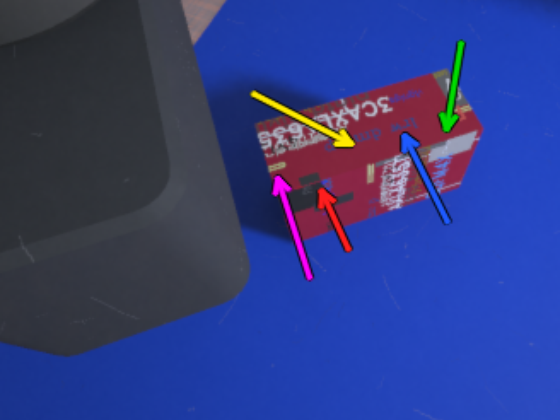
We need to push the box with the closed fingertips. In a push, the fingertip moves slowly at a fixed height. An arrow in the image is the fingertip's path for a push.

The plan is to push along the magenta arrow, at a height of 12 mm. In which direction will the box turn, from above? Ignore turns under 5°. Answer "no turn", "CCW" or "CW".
CW
